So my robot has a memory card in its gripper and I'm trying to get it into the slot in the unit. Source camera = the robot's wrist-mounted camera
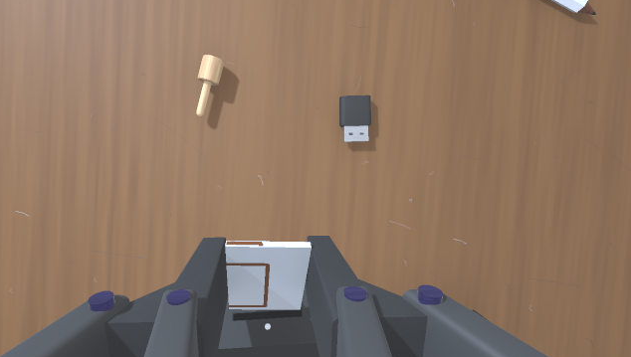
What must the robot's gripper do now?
Tilt the memory card's back end 6° left and 4° to the near side, pivoting on its leading end. Shift the memory card 0.5 mm right and 0.7 mm to the far side. Then slide it straight in.
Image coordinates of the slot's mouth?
[267, 314]
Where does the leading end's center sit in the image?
[264, 307]
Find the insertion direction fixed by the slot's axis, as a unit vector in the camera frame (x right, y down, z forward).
[0.05, 0.74, 0.67]
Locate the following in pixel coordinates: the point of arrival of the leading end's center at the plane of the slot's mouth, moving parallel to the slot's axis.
[266, 316]
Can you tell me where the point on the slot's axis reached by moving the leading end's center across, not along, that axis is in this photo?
[266, 304]
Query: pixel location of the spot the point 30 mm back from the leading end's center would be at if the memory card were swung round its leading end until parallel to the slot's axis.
[257, 255]
